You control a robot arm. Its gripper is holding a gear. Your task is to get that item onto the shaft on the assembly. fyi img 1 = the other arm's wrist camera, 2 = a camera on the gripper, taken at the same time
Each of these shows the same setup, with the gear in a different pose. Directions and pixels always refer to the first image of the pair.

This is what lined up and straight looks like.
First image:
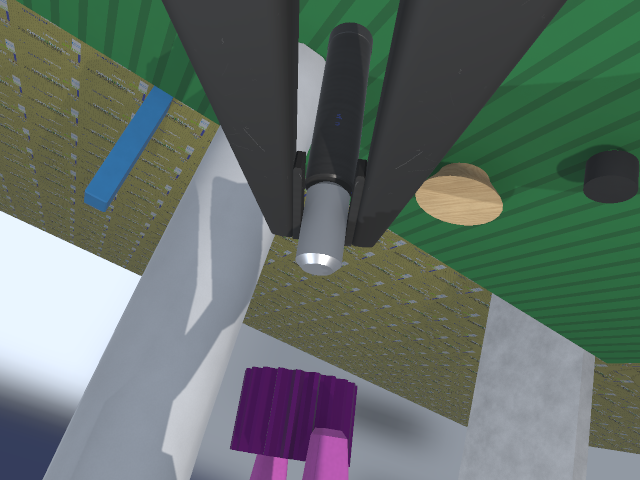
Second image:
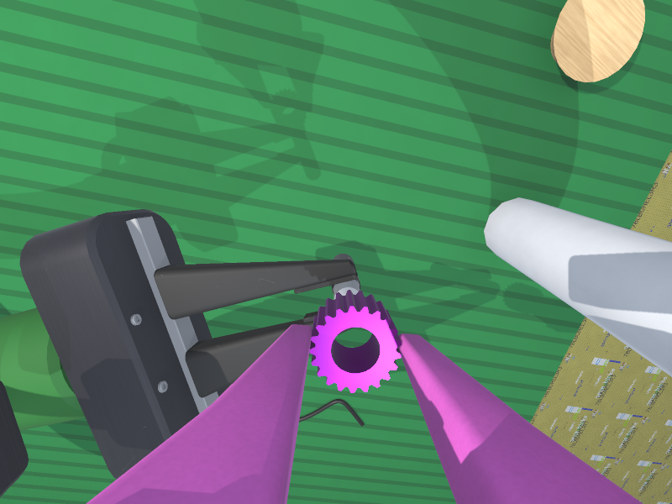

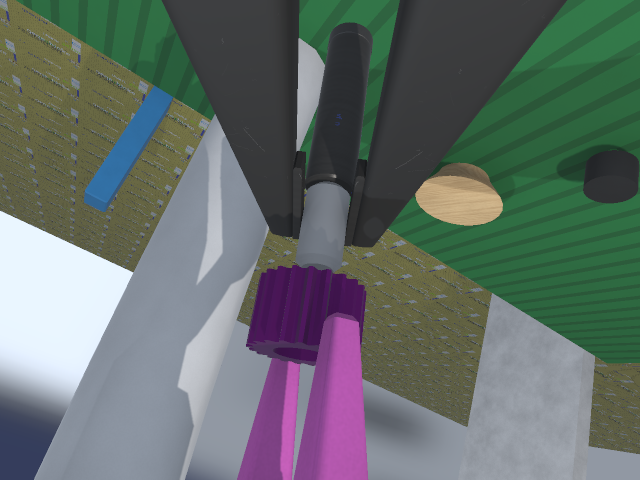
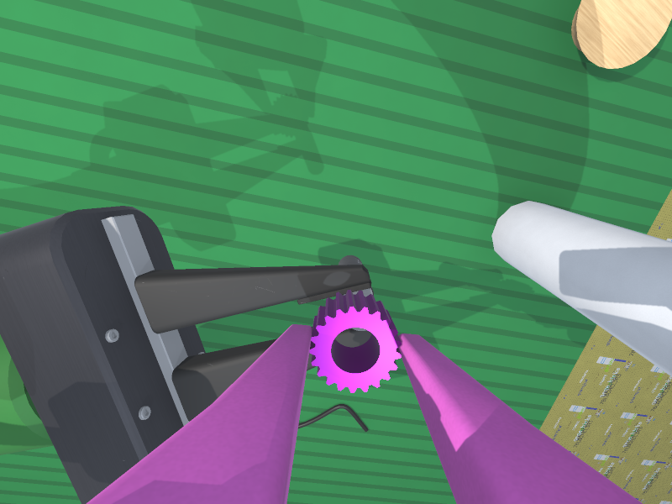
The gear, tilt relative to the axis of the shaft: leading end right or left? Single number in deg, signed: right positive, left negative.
0
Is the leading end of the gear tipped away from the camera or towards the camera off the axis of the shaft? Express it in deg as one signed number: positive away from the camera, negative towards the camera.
0
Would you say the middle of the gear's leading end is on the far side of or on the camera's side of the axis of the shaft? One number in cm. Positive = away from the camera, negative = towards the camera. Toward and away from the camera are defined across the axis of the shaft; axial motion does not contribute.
-0.42
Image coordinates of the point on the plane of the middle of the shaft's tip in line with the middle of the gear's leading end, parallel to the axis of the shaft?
(316, 263)

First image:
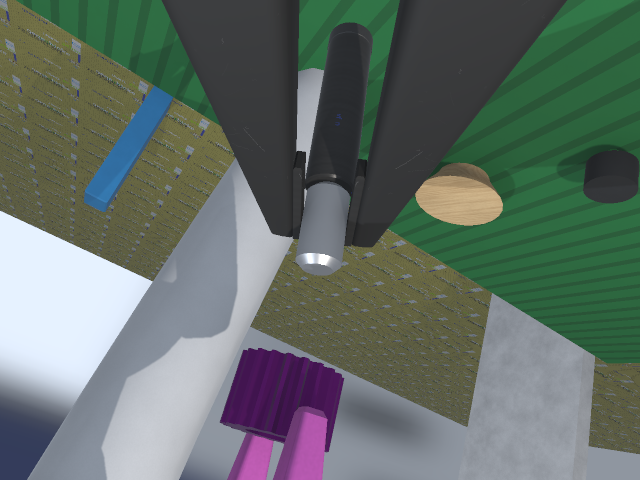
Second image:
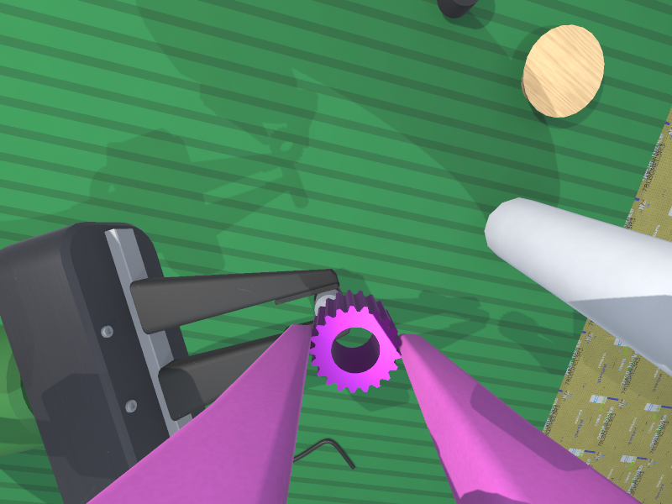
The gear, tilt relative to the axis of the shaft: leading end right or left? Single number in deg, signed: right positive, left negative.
6
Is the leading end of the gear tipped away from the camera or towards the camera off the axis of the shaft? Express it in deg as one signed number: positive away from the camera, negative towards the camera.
3
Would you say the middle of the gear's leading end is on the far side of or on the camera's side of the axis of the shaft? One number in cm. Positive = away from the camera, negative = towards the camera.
0.71
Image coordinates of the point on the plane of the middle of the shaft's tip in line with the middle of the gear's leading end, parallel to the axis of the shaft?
(306, 277)
